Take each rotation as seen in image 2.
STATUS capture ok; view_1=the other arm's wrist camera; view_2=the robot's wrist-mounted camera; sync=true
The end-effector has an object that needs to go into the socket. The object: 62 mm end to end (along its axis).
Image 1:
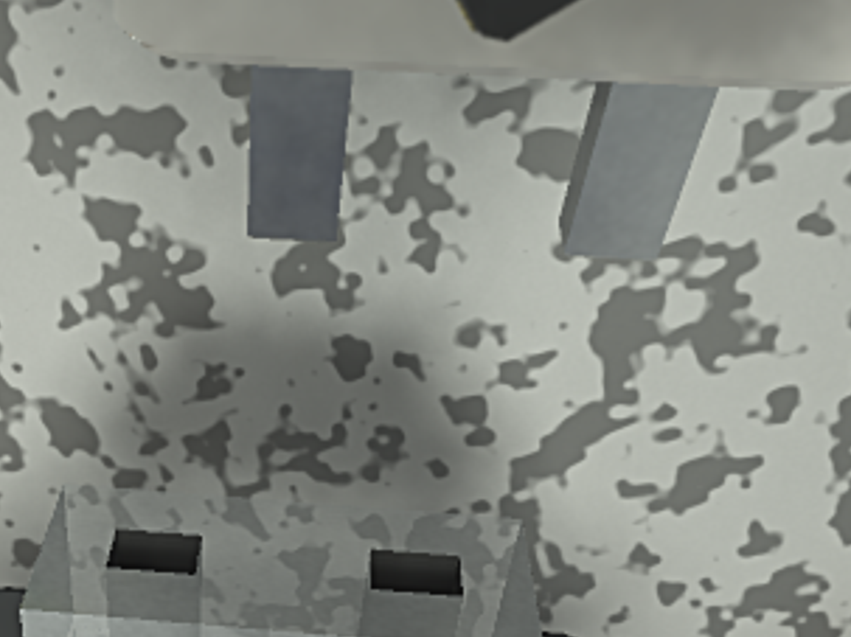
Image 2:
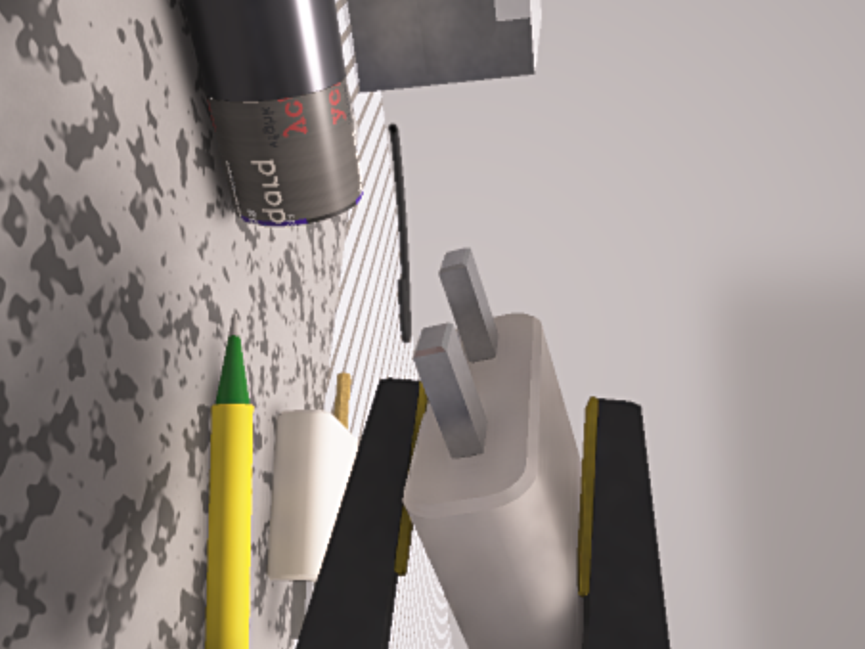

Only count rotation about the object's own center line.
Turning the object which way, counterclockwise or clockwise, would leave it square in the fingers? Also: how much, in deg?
0 degrees
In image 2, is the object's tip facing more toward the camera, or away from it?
toward
